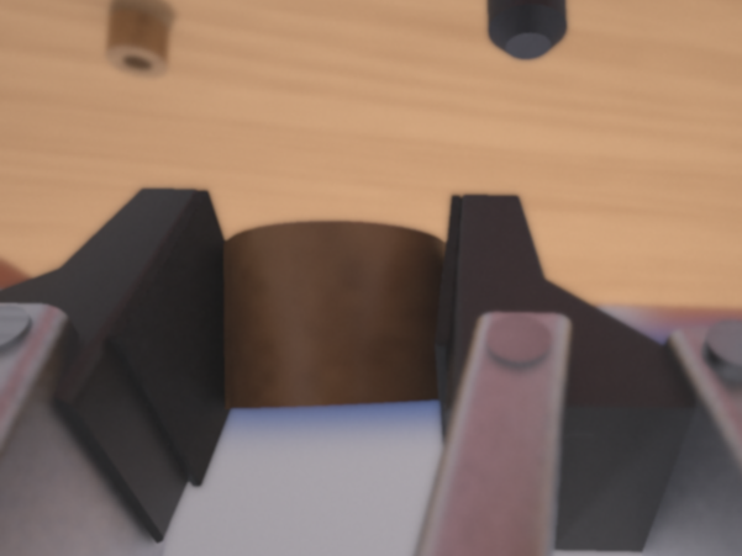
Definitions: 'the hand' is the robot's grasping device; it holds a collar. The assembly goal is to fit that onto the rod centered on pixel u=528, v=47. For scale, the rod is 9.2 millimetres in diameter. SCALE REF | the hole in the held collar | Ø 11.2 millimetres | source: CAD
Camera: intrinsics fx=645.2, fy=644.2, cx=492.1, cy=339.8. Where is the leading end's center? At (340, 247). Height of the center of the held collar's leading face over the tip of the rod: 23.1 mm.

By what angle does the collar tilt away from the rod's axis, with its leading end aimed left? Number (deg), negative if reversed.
1
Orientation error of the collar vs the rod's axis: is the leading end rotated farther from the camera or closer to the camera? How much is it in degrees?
5° closer
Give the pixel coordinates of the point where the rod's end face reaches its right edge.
(550, 47)
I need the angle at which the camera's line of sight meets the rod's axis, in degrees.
57
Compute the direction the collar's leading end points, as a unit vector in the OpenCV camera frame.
[-0.04, -1.00, 0.07]
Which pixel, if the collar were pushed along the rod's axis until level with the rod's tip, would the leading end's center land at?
(341, 50)
